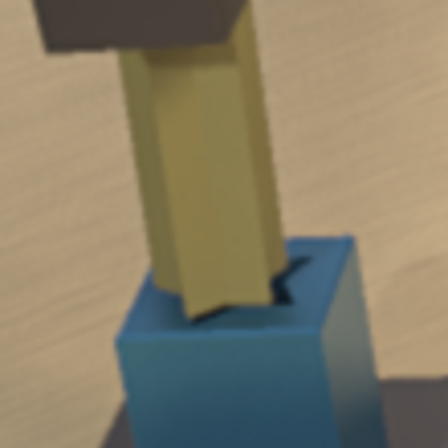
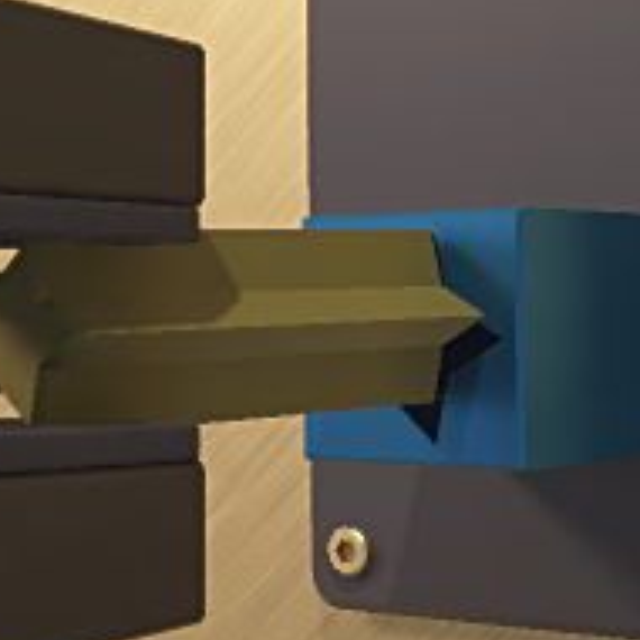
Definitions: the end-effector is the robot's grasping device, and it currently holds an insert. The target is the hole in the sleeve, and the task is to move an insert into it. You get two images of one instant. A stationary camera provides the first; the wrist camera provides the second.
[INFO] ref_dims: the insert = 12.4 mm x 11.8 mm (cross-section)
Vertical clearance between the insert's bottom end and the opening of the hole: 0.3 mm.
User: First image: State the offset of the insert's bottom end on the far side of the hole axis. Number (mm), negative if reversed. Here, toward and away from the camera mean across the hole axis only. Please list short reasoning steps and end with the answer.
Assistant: The first image: tip at [224, 289], hole at [237, 283]
The second image: tip at [412, 315], hole at [405, 338]
Let g be the gap along the axis, d the offset away from the first image's camera, and s the offset to the right in the first image
s ≈ -1.2 mm
In the first image it looks -0.4 mm out along the axis: 0.89 g + 0.46 d = -0.4
In the second image it looks -1.7 mm across the axis (down is positive): 0.97 d + 0.26 s = -1.7
Solving: g = 0.3 mm, d = -1.4 mm
Answer: -1.4
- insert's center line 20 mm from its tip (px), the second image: [235, 323]
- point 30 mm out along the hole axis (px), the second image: [135, 346]
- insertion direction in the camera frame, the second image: [0.68, -0.01, 0.73]
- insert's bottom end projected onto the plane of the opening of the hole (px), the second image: [414, 315]
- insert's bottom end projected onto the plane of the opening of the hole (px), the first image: [224, 292]
